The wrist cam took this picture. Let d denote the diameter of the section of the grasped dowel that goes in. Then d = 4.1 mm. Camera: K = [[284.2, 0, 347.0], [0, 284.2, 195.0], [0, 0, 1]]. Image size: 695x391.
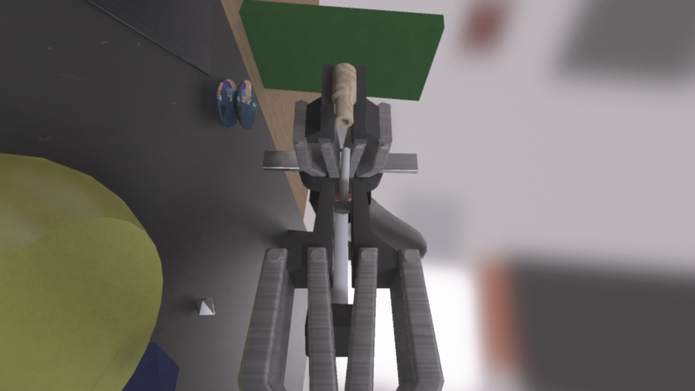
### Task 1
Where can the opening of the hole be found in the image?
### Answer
(344, 122)
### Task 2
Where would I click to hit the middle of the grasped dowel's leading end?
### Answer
(345, 149)
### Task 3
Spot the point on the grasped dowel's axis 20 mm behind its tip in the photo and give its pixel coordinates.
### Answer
(344, 186)
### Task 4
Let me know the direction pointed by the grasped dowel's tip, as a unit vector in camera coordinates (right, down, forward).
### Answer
[0.04, -0.92, 0.39]
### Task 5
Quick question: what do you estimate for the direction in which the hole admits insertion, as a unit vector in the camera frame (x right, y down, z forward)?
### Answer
[0.00, -0.91, 0.41]
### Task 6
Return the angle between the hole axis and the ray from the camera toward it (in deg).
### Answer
52
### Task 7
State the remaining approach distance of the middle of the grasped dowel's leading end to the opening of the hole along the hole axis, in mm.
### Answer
4.1 mm
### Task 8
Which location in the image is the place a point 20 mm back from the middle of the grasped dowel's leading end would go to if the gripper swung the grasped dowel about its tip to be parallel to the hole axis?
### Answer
(345, 185)
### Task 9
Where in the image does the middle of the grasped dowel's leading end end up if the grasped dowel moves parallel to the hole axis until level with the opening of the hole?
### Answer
(345, 142)
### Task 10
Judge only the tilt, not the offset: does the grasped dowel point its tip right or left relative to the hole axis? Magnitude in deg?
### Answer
2° right
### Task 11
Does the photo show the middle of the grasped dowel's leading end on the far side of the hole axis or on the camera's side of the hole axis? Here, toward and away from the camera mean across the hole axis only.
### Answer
Far side
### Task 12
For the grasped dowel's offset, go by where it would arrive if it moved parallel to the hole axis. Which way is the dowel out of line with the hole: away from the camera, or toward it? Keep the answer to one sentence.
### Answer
It is out of line away from the camera.
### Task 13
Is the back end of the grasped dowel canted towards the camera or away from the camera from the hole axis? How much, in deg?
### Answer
1° away
